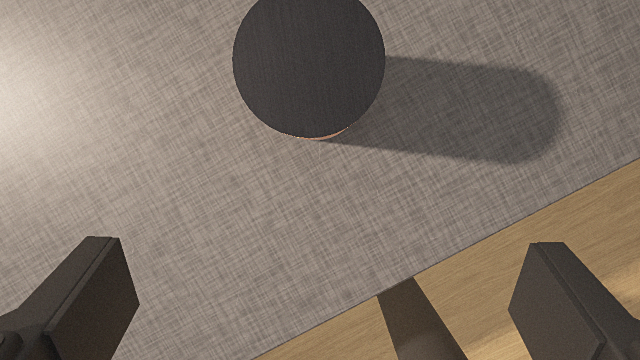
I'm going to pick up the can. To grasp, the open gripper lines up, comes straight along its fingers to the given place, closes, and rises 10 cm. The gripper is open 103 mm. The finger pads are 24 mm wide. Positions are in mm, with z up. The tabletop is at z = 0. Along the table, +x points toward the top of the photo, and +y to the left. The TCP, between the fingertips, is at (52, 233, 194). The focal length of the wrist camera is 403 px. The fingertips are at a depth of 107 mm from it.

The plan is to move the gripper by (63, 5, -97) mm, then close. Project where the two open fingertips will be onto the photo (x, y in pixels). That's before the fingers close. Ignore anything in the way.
(209, 85) and (418, 87)

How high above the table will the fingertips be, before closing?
97 mm

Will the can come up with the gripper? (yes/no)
yes

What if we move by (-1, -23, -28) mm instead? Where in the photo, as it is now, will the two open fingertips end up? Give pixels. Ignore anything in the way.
(238, 250) and (547, 254)
